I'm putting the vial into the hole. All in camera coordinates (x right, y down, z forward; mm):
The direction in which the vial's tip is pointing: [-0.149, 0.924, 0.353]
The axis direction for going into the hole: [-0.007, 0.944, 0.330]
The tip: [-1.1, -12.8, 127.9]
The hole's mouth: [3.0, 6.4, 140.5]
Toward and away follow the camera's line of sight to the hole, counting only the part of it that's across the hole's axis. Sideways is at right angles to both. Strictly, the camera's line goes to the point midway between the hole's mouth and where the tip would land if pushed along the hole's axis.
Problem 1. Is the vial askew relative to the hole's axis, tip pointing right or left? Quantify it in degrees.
8.2 degrees left

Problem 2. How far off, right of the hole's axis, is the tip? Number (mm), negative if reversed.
-4.2

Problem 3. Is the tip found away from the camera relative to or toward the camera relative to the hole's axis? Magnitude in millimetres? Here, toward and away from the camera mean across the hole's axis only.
5.5 mm toward

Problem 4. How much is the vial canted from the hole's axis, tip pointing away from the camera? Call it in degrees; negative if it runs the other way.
1.5
